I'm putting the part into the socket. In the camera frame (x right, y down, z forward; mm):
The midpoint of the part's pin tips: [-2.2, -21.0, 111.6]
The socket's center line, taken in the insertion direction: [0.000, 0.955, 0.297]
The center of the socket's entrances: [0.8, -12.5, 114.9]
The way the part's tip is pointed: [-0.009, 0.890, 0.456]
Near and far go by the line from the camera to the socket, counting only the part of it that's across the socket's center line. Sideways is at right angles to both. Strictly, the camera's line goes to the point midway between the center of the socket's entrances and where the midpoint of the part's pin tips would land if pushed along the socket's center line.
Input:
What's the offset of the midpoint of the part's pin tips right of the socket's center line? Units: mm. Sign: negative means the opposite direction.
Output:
-3.0

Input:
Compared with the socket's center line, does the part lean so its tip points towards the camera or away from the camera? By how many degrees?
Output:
away, 10 degrees

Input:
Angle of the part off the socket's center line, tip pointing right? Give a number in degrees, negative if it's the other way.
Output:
0
